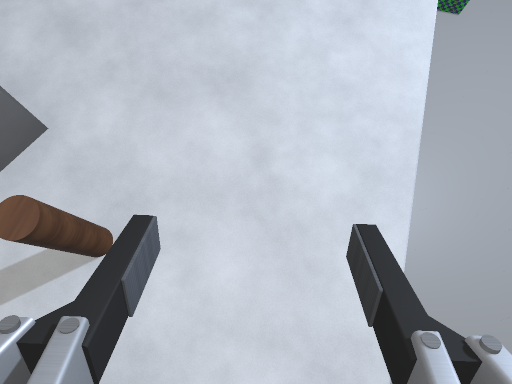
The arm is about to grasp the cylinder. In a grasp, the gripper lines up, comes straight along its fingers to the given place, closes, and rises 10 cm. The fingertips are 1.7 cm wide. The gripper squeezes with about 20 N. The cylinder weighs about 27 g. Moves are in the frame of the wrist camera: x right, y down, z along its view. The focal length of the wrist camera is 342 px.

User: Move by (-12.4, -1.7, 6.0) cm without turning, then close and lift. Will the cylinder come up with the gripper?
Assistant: Yes

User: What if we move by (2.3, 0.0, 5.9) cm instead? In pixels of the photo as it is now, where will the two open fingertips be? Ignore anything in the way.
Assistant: (227, 220) and (361, 226)

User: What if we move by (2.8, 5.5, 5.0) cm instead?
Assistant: (235, 321) and (375, 326)

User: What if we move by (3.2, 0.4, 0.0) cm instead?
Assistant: (237, 241) and (428, 249)

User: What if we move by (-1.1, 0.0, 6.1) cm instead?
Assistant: (170, 220) and (302, 225)

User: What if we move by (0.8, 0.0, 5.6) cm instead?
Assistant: (200, 221) and (335, 226)

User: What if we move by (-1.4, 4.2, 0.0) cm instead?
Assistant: (125, 337) and (315, 344)

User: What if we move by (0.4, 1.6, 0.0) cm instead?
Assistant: (168, 272) and (358, 280)

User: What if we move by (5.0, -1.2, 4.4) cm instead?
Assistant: (275, 200) and (419, 206)
